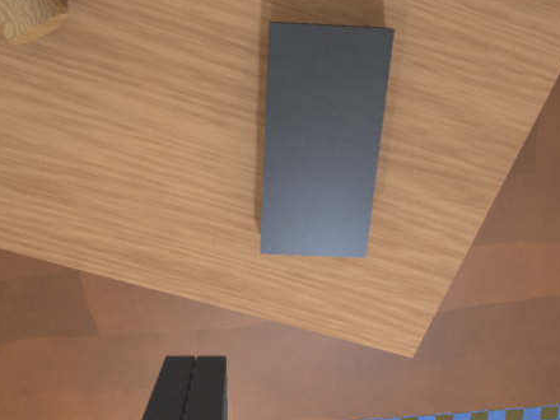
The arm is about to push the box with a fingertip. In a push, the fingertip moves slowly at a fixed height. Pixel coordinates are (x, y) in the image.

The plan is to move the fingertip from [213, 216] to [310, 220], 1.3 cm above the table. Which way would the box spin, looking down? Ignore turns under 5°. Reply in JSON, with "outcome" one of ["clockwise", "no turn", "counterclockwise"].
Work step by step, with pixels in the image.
In the image, it goes mostly right.
The center of mass is at [320, 145].
The push's line passes below the center of mass.
Pushing right, below the center of mass, turns it counterclockwise.
Answer: {"outcome": "counterclockwise"}
